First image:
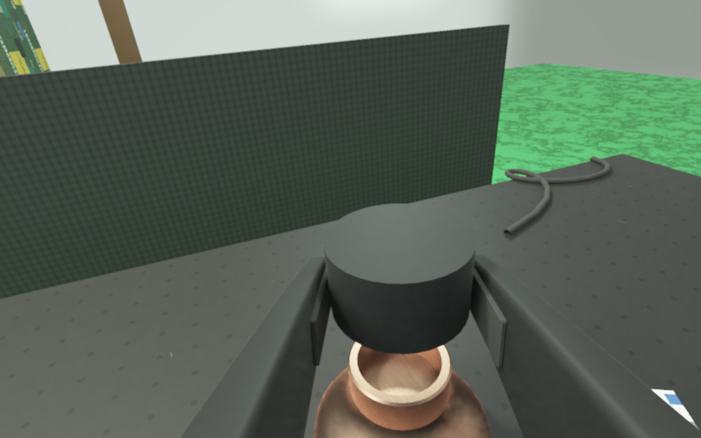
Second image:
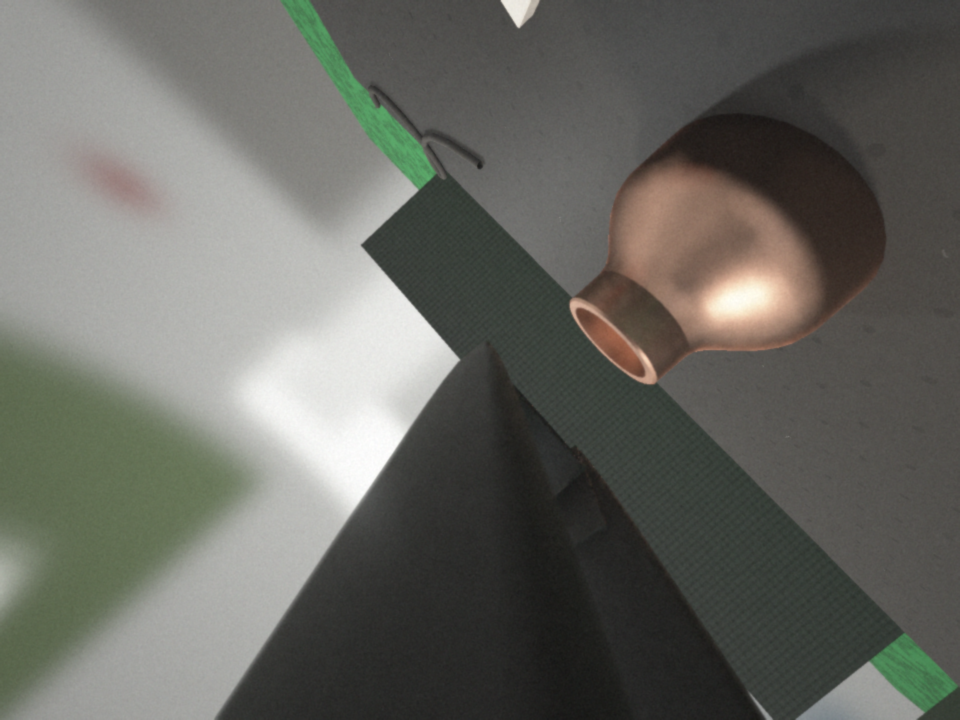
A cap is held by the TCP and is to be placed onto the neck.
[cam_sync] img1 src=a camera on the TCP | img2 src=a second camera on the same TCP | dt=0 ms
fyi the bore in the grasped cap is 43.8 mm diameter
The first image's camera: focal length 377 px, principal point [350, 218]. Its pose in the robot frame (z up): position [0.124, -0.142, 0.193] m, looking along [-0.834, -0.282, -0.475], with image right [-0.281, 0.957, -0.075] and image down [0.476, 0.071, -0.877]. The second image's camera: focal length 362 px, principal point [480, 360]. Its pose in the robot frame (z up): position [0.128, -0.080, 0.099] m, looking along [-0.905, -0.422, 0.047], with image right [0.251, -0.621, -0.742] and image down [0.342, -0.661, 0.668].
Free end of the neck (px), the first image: [398, 358]
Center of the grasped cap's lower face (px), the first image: [398, 301]
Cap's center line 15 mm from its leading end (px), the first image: [398, 266]
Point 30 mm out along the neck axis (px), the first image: [397, 303]
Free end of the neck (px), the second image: [608, 342]
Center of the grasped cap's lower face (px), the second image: [539, 414]
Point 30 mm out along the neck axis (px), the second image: [548, 395]
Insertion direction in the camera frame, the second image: [0.74, -0.67, -0.05]
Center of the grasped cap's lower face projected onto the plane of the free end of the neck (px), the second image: [617, 345]
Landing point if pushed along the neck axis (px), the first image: [400, 372]
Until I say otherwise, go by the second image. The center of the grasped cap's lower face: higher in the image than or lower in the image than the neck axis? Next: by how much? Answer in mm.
Lower, 3 mm
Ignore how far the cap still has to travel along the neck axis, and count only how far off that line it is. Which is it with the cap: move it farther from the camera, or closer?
Move it farther from the camera, 7 mm.
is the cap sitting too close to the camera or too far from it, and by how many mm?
too close to the camera, 7 mm
